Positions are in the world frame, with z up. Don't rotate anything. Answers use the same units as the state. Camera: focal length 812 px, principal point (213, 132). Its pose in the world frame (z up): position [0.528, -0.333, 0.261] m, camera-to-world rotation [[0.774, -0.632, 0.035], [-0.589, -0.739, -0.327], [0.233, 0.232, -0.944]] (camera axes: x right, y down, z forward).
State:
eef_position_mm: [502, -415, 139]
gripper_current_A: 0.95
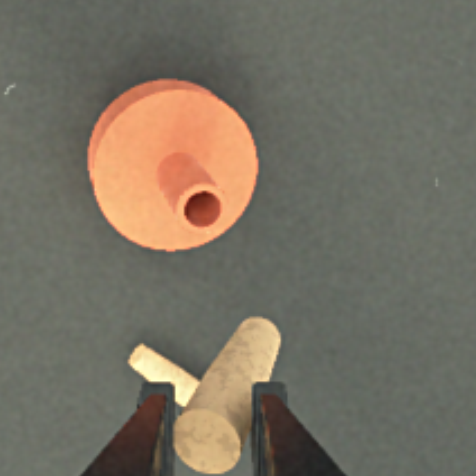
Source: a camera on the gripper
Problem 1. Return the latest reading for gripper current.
0.95 A
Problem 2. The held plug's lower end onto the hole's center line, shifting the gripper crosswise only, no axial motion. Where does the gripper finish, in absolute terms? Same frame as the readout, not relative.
[507, -420, 139]
